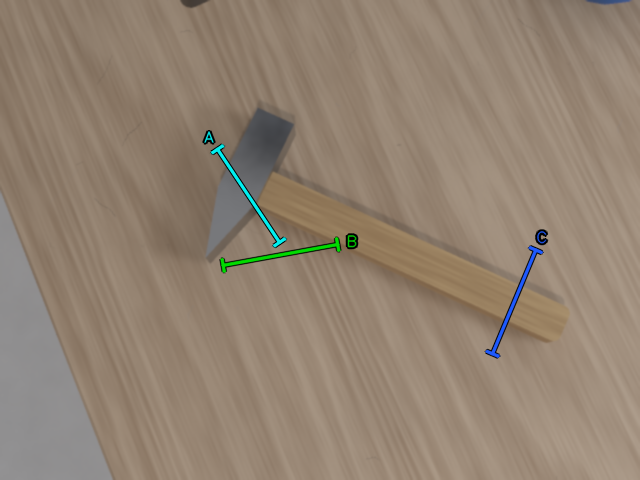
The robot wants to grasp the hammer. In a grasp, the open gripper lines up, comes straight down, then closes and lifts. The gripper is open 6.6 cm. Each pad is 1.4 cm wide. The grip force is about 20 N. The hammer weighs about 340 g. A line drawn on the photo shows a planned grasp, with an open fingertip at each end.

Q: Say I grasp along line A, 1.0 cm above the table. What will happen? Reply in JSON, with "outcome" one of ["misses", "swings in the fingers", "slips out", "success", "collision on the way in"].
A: {"outcome": "success"}
